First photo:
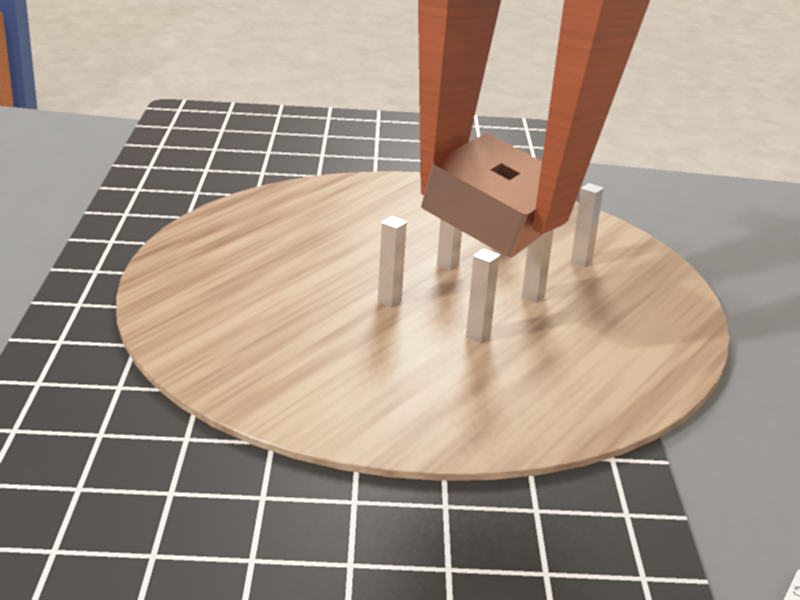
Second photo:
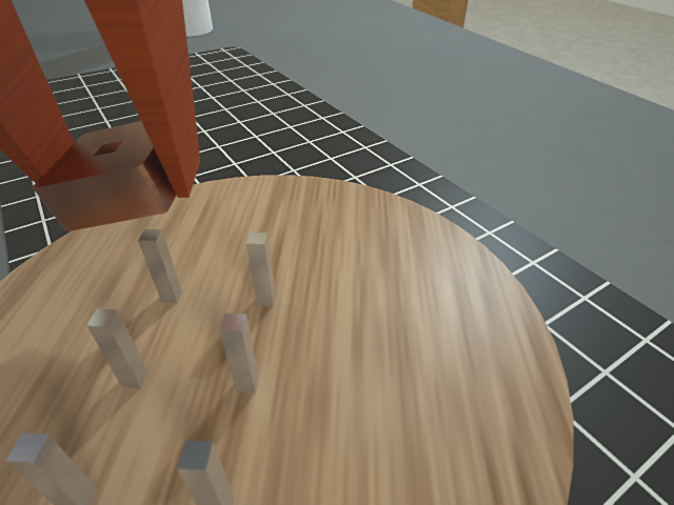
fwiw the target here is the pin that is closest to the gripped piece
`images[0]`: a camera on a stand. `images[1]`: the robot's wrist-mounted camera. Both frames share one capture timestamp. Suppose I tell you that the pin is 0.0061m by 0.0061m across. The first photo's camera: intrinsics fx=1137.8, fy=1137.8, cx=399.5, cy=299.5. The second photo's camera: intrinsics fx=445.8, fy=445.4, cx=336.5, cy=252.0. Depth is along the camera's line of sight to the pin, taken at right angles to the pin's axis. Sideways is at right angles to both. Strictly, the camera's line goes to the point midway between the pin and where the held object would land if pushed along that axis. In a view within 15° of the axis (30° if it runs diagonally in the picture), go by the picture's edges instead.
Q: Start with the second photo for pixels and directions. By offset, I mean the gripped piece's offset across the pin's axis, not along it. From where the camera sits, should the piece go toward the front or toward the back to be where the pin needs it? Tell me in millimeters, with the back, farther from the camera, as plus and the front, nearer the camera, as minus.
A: -3.1 mm
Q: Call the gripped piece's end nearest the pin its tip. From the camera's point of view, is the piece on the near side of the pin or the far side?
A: The far side.
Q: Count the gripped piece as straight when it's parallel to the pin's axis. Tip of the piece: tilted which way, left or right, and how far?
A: 11° to the right
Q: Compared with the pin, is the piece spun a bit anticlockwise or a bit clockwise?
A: anticlockwise
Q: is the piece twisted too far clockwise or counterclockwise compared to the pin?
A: counterclockwise
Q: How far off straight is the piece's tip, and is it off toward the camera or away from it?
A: 6°, toward the camera
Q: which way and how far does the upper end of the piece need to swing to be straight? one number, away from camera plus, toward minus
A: -6°
